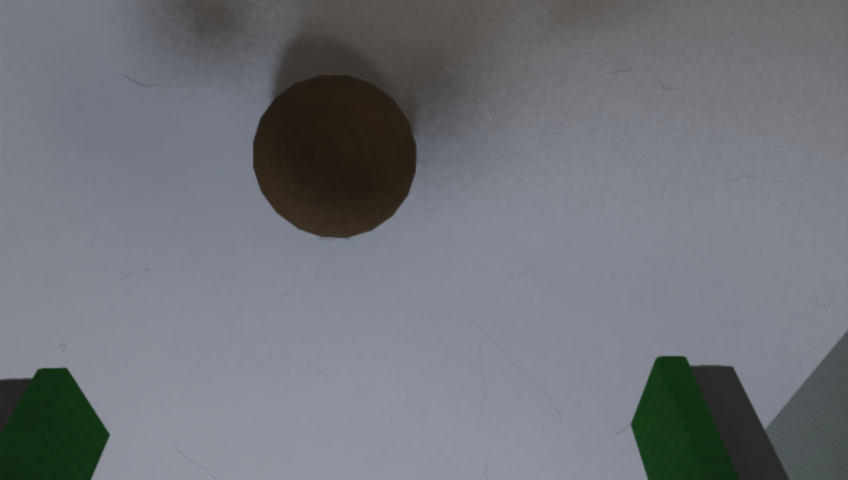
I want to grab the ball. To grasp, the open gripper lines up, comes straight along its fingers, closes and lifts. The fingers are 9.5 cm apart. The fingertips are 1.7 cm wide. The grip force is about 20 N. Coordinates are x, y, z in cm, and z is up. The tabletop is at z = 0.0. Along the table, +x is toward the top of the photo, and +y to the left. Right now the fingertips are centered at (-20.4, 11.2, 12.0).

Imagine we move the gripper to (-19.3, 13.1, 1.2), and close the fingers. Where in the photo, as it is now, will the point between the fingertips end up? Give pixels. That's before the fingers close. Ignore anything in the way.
(338, 258)

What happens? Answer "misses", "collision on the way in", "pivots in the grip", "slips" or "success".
misses
